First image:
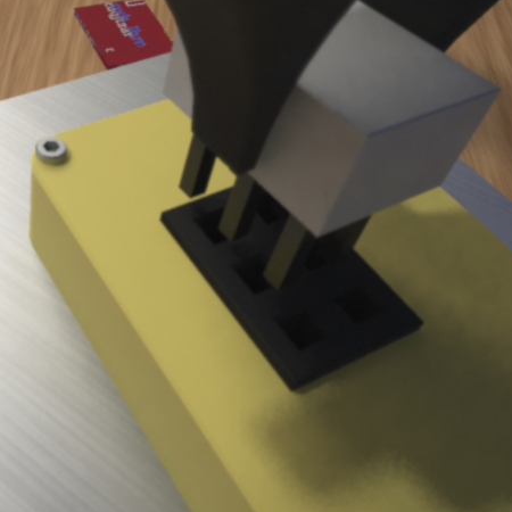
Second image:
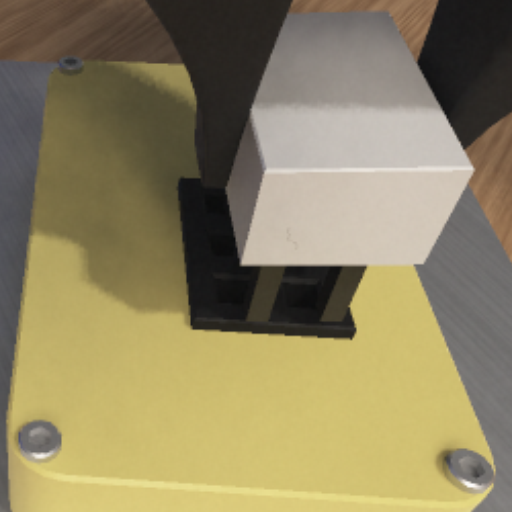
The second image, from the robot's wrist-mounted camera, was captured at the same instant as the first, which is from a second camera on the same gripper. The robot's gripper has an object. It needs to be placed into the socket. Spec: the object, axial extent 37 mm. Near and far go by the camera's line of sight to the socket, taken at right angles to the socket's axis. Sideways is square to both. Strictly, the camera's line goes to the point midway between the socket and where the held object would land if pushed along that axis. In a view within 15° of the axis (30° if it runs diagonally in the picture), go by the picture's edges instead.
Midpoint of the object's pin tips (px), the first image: (258, 222)
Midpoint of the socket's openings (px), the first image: (286, 262)
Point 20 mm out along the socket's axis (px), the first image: (326, 185)
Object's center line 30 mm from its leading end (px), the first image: (316, 79)
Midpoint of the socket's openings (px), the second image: (259, 244)
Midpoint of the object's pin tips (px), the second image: (278, 259)
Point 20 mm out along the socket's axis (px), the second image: (287, 157)
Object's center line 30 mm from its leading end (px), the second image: (321, 120)
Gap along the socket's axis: 4 mm
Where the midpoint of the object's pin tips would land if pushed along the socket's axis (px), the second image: (273, 274)
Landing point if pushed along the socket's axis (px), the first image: (253, 234)
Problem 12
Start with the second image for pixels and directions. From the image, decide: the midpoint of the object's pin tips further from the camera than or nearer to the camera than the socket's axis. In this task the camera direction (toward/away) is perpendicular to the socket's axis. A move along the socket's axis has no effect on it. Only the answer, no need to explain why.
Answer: Nearer
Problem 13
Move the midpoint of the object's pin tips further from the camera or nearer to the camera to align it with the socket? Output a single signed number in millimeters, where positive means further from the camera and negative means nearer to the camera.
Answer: 7
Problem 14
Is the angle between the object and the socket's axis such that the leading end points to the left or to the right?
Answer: Right
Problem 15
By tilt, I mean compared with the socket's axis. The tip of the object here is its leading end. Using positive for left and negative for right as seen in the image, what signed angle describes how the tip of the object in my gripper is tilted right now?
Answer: -1.8°
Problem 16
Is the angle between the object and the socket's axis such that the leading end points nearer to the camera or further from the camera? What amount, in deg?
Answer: Further, 4.6 degrees
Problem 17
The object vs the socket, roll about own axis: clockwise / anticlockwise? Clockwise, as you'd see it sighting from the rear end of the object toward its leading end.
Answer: Anticlockwise
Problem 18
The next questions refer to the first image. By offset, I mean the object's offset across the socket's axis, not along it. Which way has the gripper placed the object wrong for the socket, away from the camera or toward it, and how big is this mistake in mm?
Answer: Away from the camera, 3 mm.
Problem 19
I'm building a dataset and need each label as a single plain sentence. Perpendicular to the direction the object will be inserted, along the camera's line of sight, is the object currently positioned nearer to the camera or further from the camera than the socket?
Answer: It is positioned further from the camera.
